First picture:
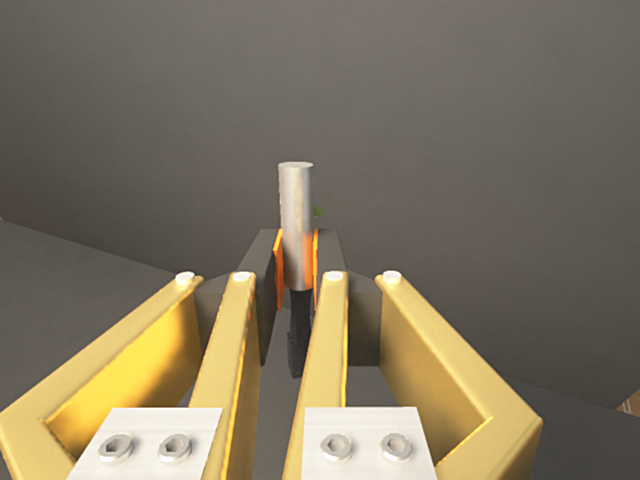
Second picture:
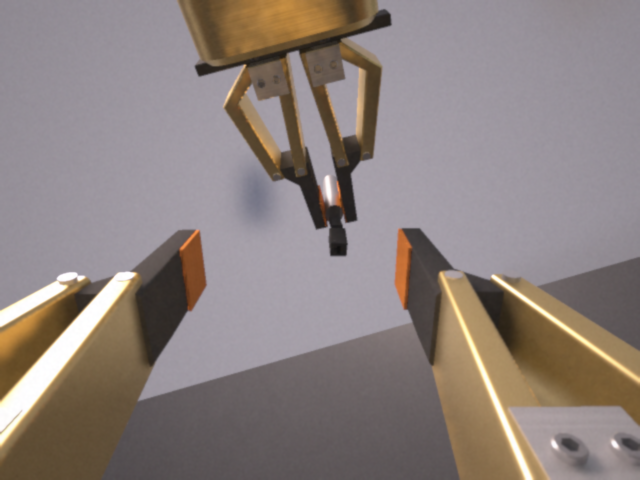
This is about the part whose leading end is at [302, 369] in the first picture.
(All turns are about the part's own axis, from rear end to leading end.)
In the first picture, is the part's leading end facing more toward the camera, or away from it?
Away

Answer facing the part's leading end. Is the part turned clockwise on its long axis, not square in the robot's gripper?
Yes

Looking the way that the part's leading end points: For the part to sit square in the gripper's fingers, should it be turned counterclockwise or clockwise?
Clockwise

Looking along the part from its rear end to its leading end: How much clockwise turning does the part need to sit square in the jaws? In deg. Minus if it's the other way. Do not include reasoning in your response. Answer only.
16

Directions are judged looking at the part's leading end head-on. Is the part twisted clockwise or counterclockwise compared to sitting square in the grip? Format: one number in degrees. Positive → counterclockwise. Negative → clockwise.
-16
